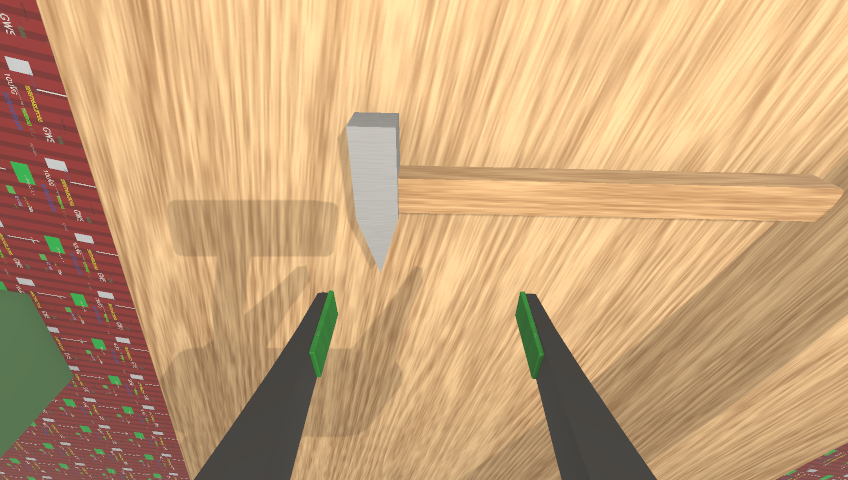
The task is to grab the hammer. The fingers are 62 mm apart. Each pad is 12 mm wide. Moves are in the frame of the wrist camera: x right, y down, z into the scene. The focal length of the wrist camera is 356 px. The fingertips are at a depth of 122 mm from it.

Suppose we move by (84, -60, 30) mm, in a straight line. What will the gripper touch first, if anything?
Nothing

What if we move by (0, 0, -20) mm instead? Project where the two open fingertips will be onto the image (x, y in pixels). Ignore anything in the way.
(318, 314) and (535, 315)

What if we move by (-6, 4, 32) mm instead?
(340, 297) and (483, 298)

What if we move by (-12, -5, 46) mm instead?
(334, 274) and (465, 274)

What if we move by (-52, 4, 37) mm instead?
(239, 297) and (378, 298)

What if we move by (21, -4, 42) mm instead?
(404, 276) and (539, 277)

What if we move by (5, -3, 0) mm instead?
(349, 292) and (531, 293)

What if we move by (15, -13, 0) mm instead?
(378, 265) and (560, 266)

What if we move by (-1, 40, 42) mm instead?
(356, 372) and (491, 373)
